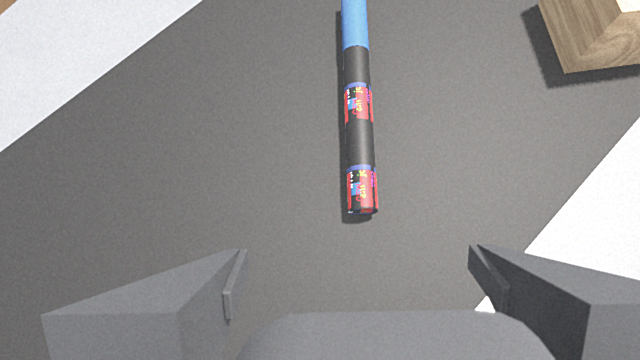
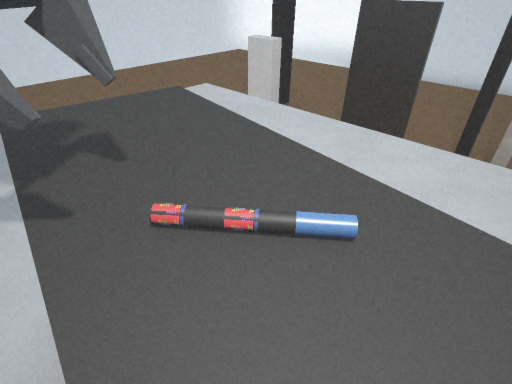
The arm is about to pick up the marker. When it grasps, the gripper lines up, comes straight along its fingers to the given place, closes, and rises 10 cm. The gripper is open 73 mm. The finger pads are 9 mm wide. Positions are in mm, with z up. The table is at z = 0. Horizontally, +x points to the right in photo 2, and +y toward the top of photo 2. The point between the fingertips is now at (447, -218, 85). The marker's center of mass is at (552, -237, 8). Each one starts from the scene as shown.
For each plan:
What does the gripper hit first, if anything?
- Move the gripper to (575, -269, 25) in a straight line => Nothing
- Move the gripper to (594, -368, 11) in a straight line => The cube
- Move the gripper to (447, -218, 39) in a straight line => Nothing
